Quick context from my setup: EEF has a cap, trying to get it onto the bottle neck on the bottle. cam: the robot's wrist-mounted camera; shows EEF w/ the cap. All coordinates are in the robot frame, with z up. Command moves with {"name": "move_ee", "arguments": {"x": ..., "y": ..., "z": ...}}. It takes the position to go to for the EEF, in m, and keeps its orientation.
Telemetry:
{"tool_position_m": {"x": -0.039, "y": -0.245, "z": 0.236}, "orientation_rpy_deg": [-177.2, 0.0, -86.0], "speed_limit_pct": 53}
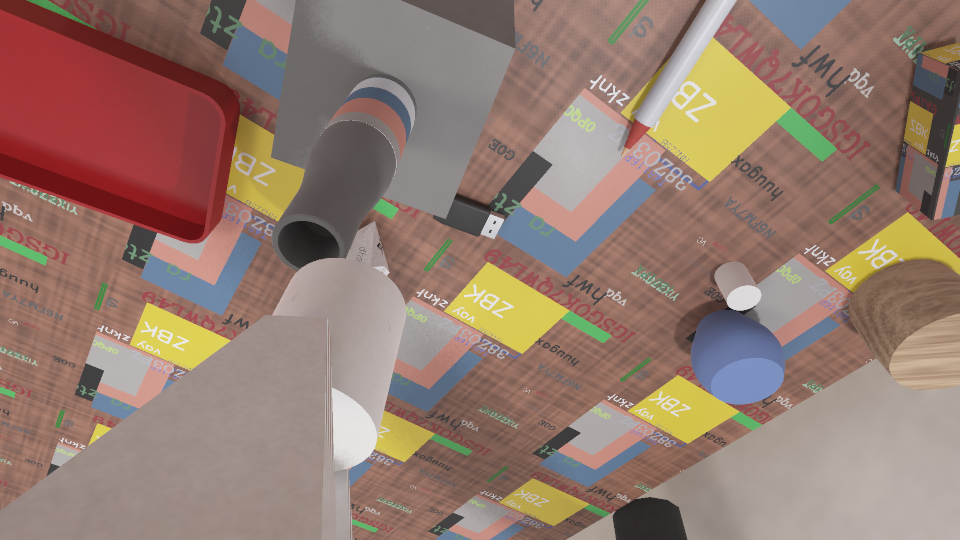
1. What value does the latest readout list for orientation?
[-177.2, 0.0, -86.0]
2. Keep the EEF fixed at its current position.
{"name": "move_ee", "arguments": {"x": -0.039, "y": -0.245, "z": 0.236}}
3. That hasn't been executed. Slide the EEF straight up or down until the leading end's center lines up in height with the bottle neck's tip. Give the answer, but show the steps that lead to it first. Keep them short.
Now at {"x": -0.039, "y": -0.245, "z": 0.236}
Move by {"x": 0.000, "y": 0.000, "z": -0.015}
x: -0.039 + 0.000 = -0.039
y: -0.245 + 0.000 = -0.245
z: 0.236 - 0.015 = 0.221
Final answer: {"name": "move_ee", "arguments": {"x": -0.039, "y": -0.245, "z": 0.221}}
